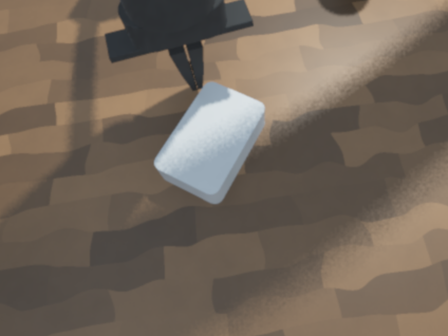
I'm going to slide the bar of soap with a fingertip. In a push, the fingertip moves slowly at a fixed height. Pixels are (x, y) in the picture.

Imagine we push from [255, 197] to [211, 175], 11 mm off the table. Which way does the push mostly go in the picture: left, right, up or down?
left

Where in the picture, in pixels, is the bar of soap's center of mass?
[213, 140]

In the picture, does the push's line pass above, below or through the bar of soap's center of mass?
Below it

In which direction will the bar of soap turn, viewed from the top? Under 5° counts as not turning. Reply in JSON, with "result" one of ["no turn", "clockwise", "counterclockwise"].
{"result": "clockwise"}
